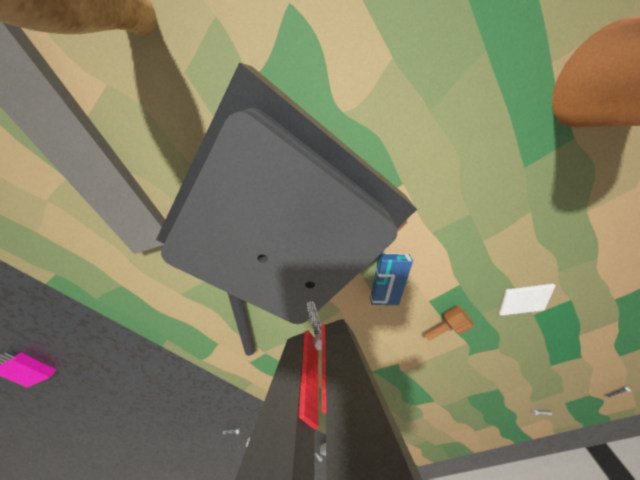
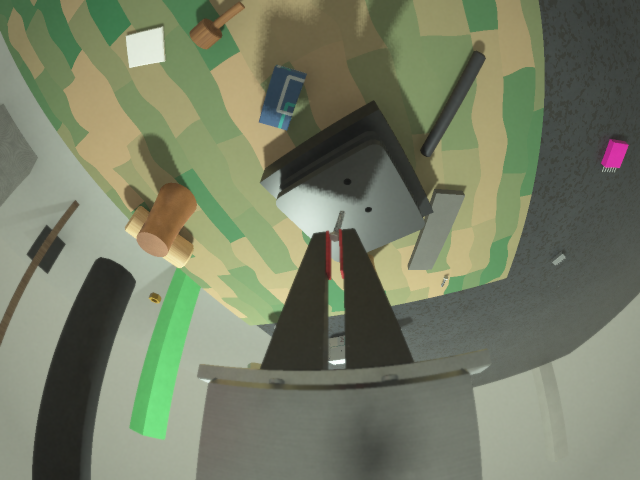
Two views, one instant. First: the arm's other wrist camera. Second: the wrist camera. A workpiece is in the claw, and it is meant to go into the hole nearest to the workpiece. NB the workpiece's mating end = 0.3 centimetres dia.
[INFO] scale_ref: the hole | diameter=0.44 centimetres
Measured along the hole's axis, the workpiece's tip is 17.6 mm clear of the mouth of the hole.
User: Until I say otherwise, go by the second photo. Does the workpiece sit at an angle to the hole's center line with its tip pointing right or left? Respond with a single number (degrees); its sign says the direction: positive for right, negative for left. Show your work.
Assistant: Tip at [342, 212]
10 mm back along its center line: [338, 226]
If it were straight, that would be at [343, 226]
The difference has a component of 5.3 px left
At about 2.12 px/mm, that's 5.3 / 2.12 = 2.5 mm
Its rear end leans asin(2.5 / 10) = 14° that way, so its tip points right
Final answer: 14
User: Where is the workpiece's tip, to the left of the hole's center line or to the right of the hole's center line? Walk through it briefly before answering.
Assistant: Tip at [342, 212], hole at [347, 181]
Gap along the axis ≈ 17.6 mm
Pushed straight in, it lands at [341, 191]
Its miss has a component of 6.7 px left
Scale that way ≈ 1.85 px/mm
Offset = 6.7 / 1.85 = 3.6 mm
Final answer: Left
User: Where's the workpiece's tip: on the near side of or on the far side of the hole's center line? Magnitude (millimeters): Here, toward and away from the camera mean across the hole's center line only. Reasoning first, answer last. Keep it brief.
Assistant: The second photo: tip at [342, 212], hole at [347, 181]
The first photo: tip at [310, 304], hole at [310, 284]
Let g be the gap along the axis, d the offset away from the second photo's camera, and s the offset to the right in the second photo
s ≈ -3.6 mm
In the second photo it looks 15.0 mm out along the axis: 0.57 g + 0.82 d + 0.02 s = 15.0
In the first photo it looks 6.9 mm out along the axis: 0.68 g - 0.65 d + 0.34 s = 6.9
Solving: g = 17.7 mm, d = 6.1 mm
Final answer: 6.1 mm to the far side
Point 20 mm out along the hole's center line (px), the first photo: [308, 322]
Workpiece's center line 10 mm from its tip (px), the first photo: [316, 325]
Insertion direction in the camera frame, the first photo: [0.00, -0.53, 0.85]
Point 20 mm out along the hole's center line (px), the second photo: [349, 205]
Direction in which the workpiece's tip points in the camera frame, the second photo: [0.27, -0.73, 0.63]
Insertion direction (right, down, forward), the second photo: [0.03, -0.74, 0.68]
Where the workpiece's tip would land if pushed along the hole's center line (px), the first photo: [311, 272]
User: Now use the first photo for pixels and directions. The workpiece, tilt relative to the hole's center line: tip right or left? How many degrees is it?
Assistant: 13° left
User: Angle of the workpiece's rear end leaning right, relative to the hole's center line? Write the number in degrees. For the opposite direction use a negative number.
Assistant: 13
